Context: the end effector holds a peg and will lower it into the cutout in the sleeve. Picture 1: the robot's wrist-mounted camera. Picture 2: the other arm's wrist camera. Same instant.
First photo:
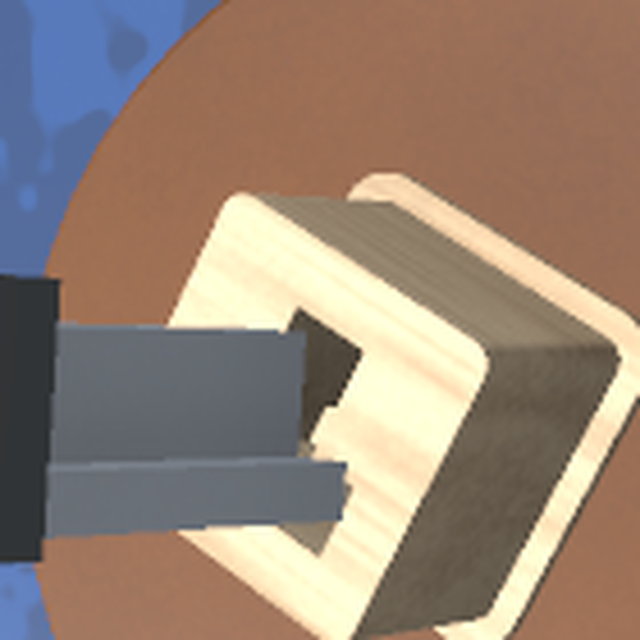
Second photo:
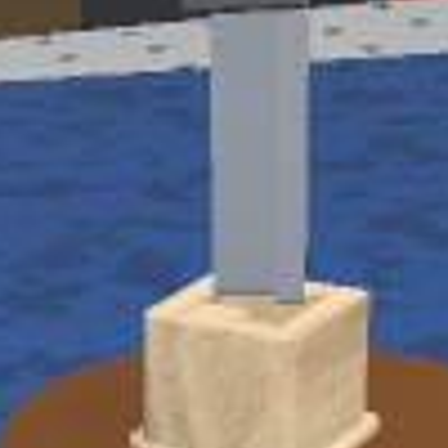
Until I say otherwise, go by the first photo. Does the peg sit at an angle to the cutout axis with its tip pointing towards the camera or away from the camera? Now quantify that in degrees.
2° towards

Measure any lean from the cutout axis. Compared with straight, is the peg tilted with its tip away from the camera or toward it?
It's tilted with its tip toward the camera.

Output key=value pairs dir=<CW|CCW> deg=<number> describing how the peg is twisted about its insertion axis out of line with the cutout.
dir=CCW deg=26

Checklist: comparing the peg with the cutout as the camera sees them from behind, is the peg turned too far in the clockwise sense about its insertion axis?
No
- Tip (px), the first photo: [276, 420]
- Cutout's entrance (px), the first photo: [287, 416]
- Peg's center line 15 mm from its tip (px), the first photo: [136, 422]
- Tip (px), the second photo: [258, 290]
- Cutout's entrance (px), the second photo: [257, 303]
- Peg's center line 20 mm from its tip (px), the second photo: [259, 145]
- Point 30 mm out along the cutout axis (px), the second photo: [263, 81]
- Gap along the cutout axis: 1.7 mm
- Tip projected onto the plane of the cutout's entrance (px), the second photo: [258, 302]
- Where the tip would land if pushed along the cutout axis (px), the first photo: [290, 419]
